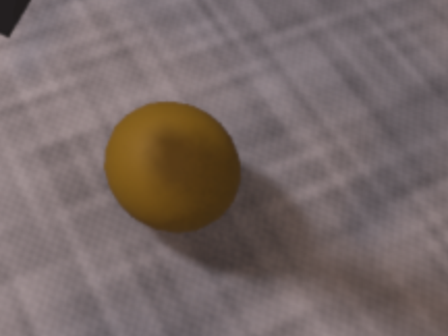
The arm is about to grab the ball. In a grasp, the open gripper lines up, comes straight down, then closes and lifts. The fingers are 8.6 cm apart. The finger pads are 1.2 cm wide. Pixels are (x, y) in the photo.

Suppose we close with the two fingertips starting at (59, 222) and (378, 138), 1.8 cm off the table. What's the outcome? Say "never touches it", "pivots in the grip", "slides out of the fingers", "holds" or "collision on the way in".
holds
